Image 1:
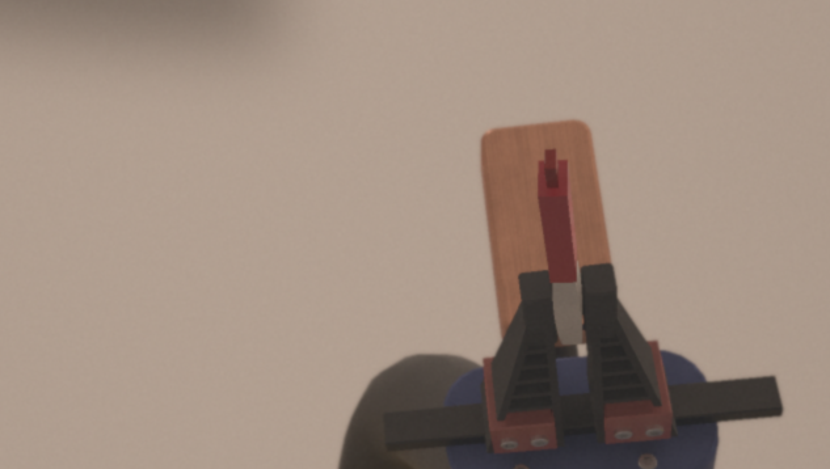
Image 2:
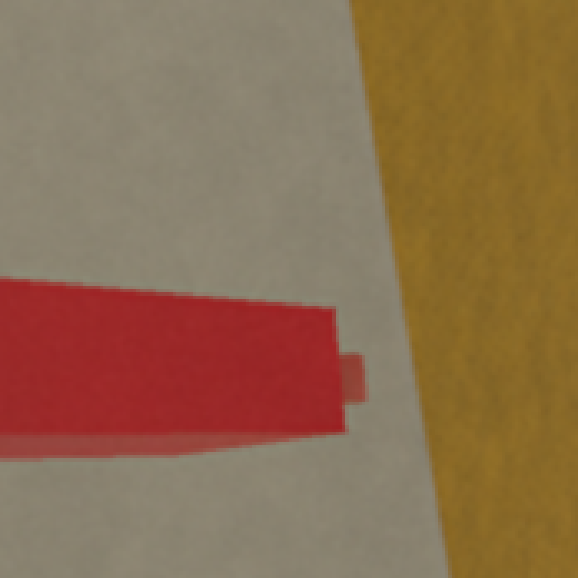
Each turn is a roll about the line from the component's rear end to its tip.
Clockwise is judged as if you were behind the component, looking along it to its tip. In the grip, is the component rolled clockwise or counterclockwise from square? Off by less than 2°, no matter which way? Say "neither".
Counterclockwise

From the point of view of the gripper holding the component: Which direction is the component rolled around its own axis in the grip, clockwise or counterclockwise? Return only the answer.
Counterclockwise

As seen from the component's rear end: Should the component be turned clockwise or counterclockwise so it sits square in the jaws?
Clockwise
